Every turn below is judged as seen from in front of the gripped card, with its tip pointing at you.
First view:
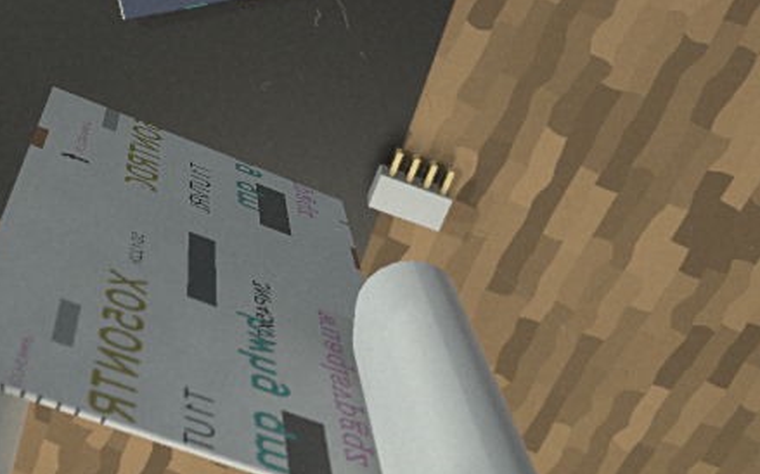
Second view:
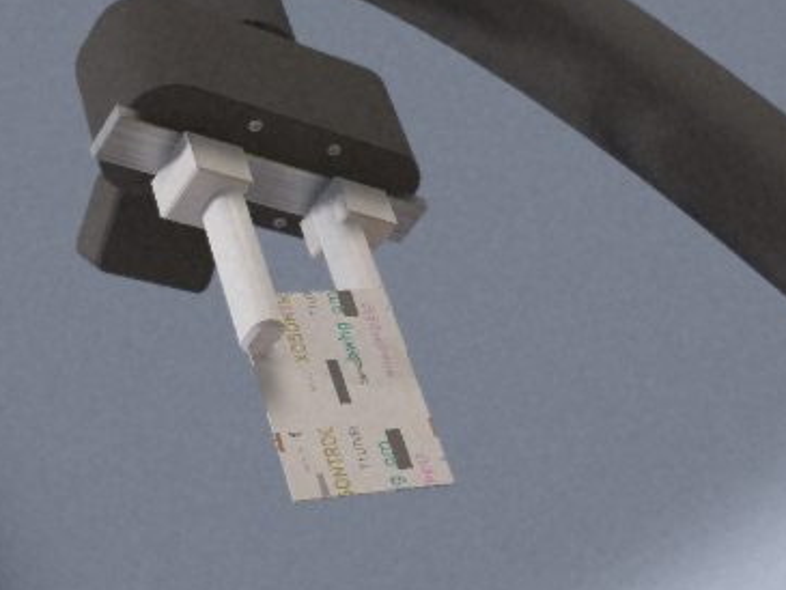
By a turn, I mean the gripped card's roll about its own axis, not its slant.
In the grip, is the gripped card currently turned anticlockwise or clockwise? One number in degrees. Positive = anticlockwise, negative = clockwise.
22
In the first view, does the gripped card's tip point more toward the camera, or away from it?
Away
